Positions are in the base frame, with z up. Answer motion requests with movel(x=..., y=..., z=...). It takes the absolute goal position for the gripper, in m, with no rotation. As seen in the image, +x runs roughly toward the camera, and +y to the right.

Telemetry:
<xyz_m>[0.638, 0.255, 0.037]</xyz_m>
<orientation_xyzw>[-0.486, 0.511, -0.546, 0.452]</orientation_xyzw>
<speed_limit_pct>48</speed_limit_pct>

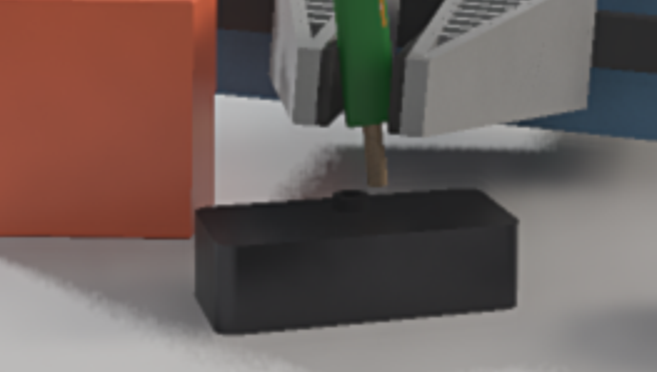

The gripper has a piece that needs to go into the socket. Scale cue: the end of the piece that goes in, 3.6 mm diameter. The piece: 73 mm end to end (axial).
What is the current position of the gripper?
[0.638, 0.255, 0.037]
